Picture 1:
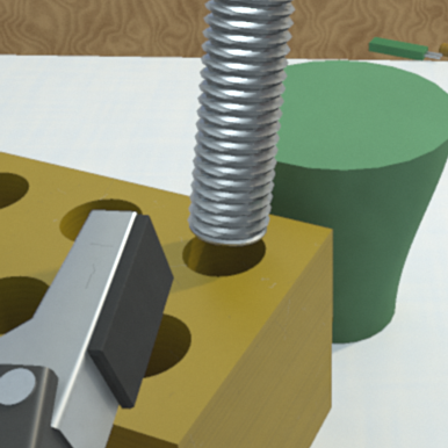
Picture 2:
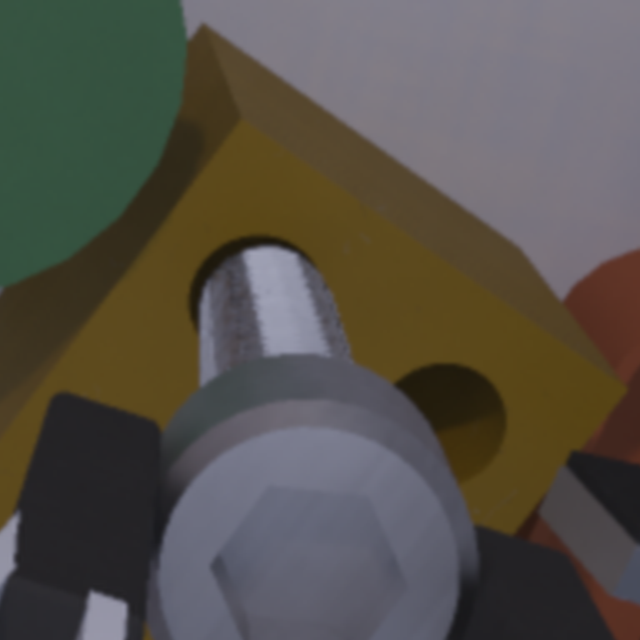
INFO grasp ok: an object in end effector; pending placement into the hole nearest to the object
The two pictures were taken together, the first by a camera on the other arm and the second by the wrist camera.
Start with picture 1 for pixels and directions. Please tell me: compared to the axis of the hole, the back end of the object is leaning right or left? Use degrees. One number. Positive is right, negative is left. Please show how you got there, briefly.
Tip at (228, 228)
30 mm back along its center line: (242, 88)
If it were straight, that would be at (218, 94)
The difference has a component of 24.9 px right
At about 5.52 px/mm, that's 24.9 / 5.52 = 4.5 mm
Its back end leans asin(4.5 / 30) = 9° that way, so its tip points left
Answer: +9
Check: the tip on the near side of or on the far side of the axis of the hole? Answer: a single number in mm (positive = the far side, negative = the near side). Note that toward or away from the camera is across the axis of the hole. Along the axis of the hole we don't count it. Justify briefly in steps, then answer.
Picture 1: tip at (228, 228), hole at (224, 251)
Picture 2: tip at (266, 309), hole at (256, 300)
Let g be the gap along the axis, d the offset away from picture 1's camera, and s the offset to the right in picture 1
s ≈ 1.1 mm
In picture 1 it looks 4.5 mm out along the axis: 0.8 g + 0.6 d = 4.5
In picture 2 it looks 0.8 mm across the axis (right is positive): -0.92 d + 0.38 s = 0.8
Solving: g = 5.9 mm, d = -0.4 mm
Answer: -0.4
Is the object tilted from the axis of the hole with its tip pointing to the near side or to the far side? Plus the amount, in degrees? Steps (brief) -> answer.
If it were straight, the object would be seen about 55° from end-on
It's seen about 61° from end-on
Its back end leans 61 - 55 = 6° to the far side, so its tip points to the near side
Answer: Near side, 6°
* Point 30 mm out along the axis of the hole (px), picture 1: (214, 122)
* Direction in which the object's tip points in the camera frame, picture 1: [-0.17, 0.91, 0.38]
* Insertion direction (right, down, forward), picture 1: [-0.05, 0.86, 0.51]
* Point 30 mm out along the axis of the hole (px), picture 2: (289, 400)
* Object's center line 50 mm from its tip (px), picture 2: (284, 422)
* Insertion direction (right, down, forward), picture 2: [-0.09, -0.19, 0.98]
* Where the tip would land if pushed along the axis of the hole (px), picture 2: (261, 292)
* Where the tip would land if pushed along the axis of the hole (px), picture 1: (229, 251)
